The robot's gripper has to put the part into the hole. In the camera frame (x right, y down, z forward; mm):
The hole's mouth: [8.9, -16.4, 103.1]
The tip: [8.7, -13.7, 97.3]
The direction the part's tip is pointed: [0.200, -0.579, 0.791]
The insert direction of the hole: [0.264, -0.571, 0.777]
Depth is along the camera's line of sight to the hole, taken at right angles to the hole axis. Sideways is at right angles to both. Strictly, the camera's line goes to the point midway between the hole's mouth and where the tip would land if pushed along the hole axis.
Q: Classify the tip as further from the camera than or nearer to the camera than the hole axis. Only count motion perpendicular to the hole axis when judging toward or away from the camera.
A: Nearer

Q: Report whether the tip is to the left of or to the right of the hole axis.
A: Right

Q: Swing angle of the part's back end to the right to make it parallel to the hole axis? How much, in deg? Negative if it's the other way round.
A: -3.6

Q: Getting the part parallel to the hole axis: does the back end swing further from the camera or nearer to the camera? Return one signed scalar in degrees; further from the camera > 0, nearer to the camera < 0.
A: 1.3
